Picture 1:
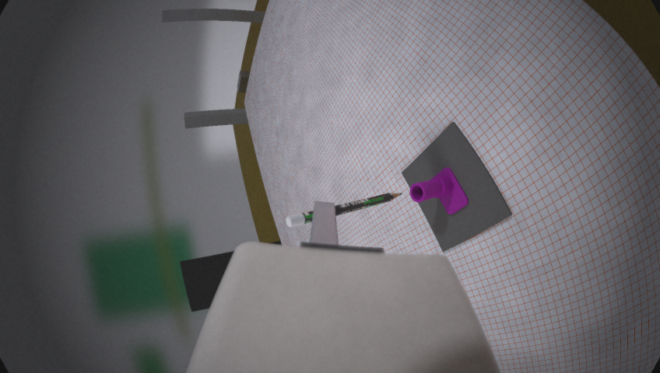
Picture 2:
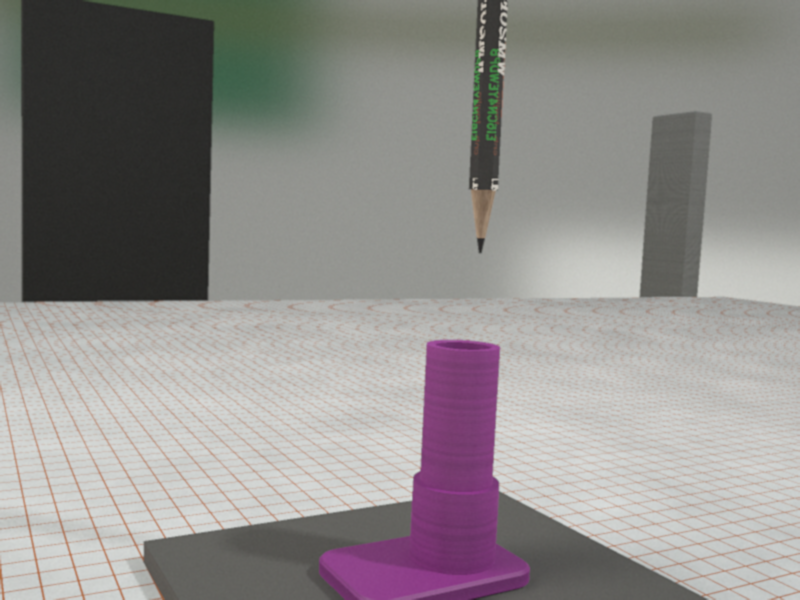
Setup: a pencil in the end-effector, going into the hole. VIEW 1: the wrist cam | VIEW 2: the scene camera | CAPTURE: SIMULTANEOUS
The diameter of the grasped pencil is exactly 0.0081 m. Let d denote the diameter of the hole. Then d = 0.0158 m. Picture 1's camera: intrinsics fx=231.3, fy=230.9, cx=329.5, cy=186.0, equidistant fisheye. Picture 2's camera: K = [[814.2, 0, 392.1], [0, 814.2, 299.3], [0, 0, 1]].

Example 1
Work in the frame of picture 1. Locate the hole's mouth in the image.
(416, 192)
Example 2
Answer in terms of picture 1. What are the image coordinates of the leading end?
(401, 193)
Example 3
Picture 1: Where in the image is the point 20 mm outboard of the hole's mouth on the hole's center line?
(405, 195)
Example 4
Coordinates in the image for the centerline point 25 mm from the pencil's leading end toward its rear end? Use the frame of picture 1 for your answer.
(385, 198)
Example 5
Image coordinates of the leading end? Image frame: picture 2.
(480, 253)
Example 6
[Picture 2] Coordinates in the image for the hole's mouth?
(463, 345)
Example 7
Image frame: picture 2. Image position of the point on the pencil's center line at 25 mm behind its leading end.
(484, 163)
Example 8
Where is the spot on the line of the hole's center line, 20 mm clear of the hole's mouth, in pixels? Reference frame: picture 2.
(466, 275)
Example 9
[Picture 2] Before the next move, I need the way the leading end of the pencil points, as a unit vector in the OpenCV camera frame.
[-0.03, 0.99, 0.14]
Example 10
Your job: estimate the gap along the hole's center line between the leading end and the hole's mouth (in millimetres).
26.4
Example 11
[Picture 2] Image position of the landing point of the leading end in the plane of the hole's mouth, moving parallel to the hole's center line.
(475, 346)
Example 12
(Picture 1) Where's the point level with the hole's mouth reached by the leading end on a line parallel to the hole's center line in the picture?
(417, 189)
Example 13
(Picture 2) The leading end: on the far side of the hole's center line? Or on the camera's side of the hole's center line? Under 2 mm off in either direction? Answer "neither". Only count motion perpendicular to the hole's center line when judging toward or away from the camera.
neither
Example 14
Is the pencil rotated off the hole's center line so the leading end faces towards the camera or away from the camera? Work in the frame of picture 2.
Away
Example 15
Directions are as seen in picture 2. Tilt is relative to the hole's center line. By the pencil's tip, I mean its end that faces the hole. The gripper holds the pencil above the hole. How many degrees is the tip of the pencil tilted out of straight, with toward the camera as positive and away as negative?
-2°
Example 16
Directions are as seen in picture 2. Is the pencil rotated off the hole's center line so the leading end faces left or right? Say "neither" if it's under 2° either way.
neither
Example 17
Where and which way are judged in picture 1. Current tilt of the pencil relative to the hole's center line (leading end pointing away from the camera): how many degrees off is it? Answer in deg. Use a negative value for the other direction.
2
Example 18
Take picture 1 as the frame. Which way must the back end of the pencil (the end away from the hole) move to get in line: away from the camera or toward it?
Away from the camera
